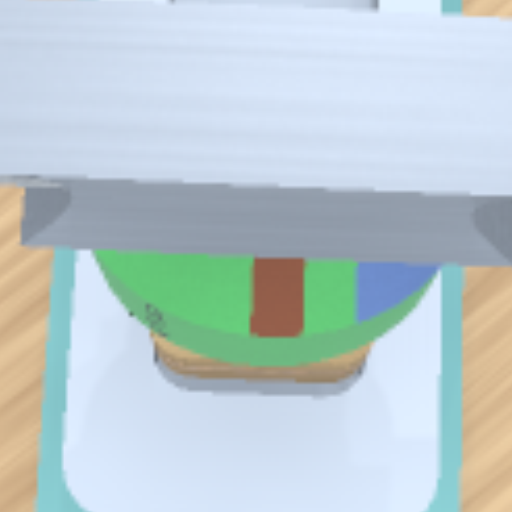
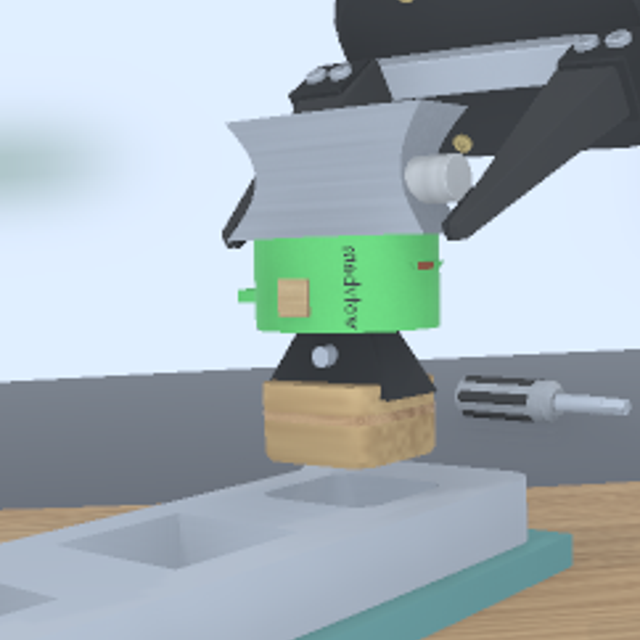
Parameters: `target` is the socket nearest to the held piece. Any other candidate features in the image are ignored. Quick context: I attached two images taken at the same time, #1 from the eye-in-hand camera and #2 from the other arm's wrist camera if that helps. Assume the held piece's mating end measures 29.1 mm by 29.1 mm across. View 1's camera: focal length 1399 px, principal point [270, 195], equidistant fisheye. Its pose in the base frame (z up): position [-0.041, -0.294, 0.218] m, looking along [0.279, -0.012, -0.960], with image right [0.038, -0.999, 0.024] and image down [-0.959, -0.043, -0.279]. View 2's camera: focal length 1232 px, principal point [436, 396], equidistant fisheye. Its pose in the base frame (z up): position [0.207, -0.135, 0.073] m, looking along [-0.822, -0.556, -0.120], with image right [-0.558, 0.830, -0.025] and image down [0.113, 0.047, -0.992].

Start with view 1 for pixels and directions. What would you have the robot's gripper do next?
It's lined up and straight, so push it straight in.
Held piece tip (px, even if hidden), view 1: [263, 277]
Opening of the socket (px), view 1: [262, 289]
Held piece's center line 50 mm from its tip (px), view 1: [272, 170]
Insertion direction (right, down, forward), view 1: [-0.02, 0.28, 0.96]
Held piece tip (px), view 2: [351, 455]
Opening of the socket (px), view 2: [352, 489]
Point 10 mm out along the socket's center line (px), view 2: [350, 443]
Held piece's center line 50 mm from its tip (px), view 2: [344, 220]
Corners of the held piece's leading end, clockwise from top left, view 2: [260, 459], [340, 441], [440, 450], [363, 470]
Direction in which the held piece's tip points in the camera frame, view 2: [0.02, 0.99, 0.12]
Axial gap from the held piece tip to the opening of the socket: 7.5 mm
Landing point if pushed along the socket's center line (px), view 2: [352, 489]
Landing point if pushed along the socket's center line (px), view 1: [262, 289]
